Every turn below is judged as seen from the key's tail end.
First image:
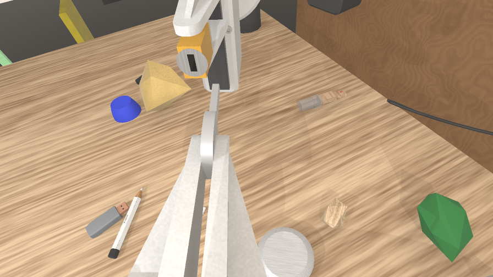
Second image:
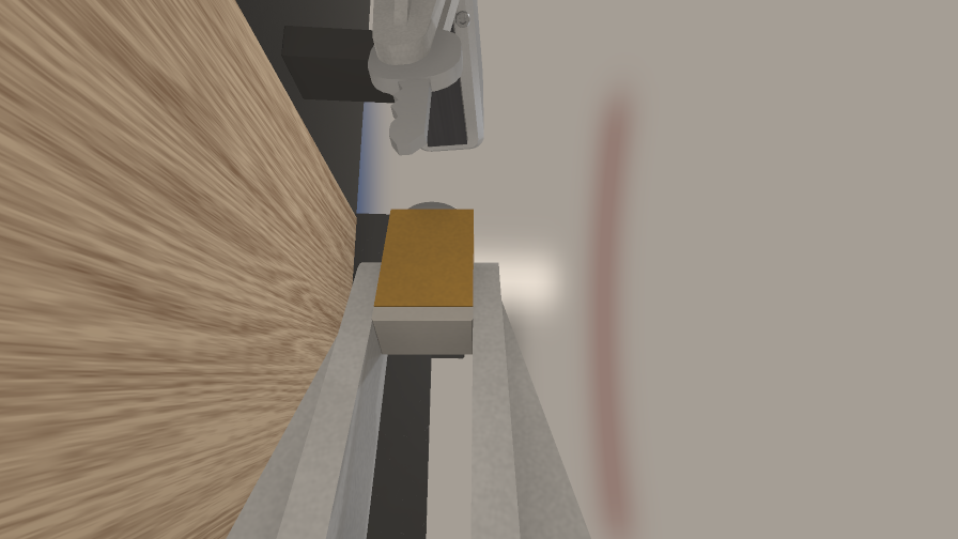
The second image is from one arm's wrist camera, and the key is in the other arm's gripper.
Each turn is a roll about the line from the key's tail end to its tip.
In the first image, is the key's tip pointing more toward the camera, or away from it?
Away

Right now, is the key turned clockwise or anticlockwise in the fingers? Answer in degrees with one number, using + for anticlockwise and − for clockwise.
0

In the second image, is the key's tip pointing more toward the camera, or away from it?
Toward
